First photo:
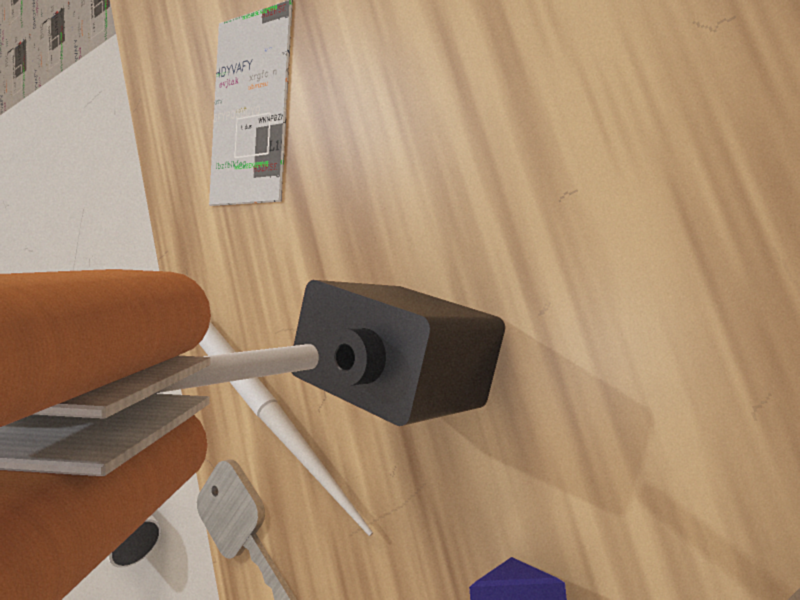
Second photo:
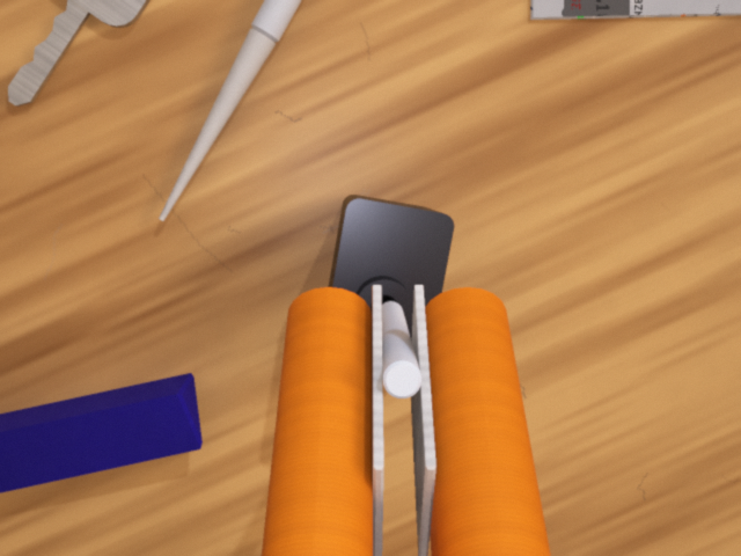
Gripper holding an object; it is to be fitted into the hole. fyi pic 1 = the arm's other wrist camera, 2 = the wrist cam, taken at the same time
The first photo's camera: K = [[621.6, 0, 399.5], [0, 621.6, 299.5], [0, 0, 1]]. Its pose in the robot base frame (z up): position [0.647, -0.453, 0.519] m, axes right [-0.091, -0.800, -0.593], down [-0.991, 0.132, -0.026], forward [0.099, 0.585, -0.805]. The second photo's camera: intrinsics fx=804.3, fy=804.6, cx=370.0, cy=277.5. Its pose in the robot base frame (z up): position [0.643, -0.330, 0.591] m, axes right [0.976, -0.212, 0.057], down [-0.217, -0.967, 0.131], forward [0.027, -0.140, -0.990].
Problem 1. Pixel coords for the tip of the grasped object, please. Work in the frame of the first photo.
(311, 356)

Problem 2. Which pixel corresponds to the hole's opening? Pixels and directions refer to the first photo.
(344, 357)

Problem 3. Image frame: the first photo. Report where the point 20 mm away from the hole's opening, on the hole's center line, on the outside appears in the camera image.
(276, 362)

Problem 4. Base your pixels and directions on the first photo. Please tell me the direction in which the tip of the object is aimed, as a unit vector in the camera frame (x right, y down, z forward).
[0.62, -0.03, 0.78]

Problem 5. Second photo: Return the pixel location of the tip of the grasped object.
(390, 313)

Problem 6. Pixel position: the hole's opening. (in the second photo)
(384, 308)

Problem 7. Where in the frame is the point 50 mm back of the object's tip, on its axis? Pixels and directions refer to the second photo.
(399, 362)

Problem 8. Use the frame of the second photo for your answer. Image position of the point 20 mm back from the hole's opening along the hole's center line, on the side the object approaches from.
(391, 325)

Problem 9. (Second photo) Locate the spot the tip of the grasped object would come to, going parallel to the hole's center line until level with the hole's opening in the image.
(387, 305)

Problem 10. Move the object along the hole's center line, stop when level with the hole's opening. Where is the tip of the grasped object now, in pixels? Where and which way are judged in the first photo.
(342, 354)

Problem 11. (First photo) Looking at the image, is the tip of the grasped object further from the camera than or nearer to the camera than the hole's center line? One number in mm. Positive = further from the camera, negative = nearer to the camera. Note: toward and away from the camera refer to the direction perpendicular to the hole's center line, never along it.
0.5

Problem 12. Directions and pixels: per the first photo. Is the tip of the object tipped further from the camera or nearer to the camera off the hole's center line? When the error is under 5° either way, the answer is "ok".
ok

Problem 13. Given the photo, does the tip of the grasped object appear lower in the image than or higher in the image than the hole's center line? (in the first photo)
higher

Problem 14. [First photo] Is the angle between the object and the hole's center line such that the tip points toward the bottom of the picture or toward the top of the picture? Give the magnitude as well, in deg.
up, 3°

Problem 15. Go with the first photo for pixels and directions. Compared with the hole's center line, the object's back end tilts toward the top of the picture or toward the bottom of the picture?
down

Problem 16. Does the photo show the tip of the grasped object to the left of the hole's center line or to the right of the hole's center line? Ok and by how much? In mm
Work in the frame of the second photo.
right, 0.6 mm
